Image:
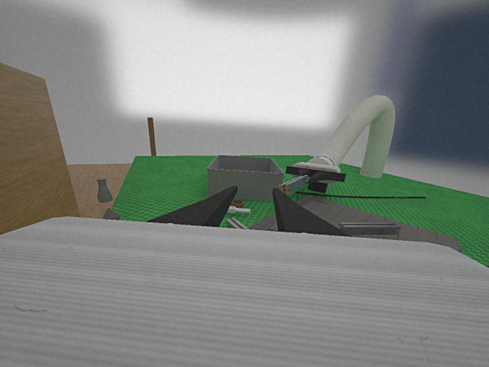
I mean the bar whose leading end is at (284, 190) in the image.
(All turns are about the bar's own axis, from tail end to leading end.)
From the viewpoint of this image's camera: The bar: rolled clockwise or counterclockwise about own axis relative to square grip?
Counterclockwise
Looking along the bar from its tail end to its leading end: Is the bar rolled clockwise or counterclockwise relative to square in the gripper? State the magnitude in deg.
Clockwise, 18°
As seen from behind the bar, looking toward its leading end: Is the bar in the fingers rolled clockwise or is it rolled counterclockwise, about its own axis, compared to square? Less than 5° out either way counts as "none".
Clockwise
